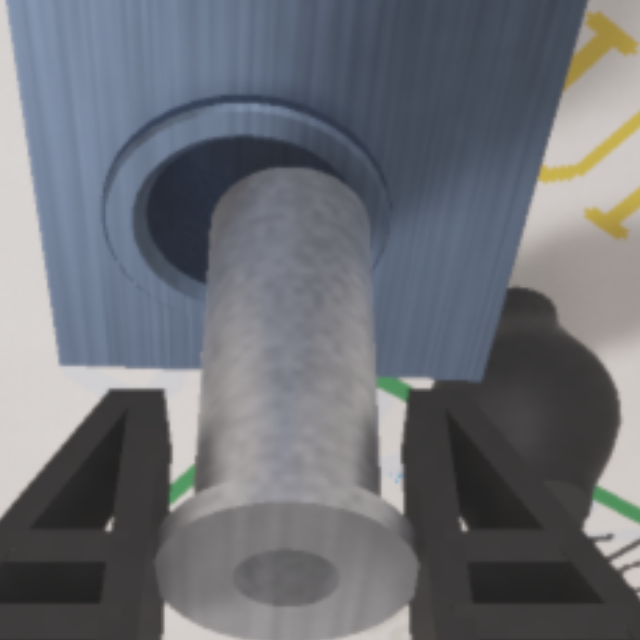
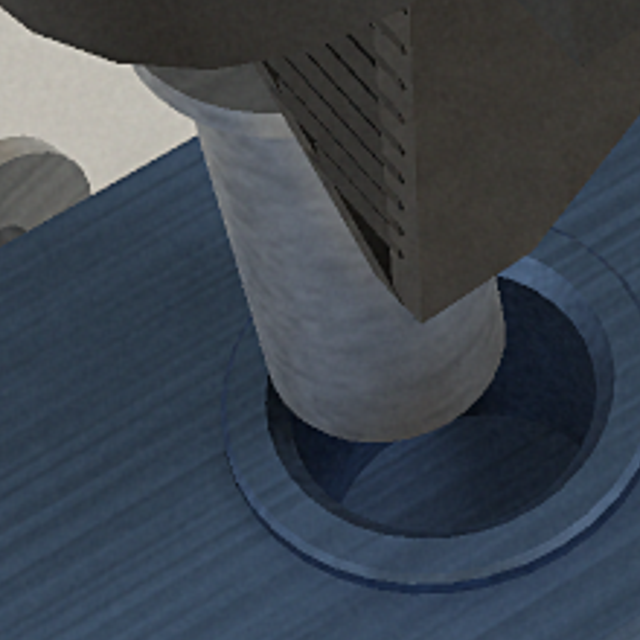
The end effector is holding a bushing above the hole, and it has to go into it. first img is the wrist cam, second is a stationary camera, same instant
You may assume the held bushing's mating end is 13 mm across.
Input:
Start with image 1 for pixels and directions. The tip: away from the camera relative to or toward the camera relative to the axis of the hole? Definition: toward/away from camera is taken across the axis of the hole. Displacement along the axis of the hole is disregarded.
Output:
toward
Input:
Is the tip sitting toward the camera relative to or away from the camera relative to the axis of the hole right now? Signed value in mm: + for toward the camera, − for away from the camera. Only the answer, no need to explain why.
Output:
+0.9
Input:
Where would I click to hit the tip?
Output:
(290, 231)
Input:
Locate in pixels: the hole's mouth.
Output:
(246, 229)
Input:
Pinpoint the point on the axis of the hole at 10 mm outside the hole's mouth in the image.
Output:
(243, 316)
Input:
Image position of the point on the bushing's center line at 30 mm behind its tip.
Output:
(286, 536)
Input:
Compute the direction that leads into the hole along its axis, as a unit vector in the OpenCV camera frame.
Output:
[0.00, -0.81, 0.58]
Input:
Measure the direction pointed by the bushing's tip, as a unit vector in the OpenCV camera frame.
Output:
[0.01, -0.81, 0.58]
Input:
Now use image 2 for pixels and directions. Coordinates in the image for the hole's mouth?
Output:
(439, 387)
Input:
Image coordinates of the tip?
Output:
(385, 339)
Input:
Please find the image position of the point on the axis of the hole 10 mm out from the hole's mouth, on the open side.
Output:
(415, 284)
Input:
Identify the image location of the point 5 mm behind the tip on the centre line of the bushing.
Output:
(372, 289)
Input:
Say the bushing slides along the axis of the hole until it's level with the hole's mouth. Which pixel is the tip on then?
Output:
(388, 351)
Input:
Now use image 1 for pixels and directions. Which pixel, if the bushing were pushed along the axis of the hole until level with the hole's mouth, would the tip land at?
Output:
(290, 221)
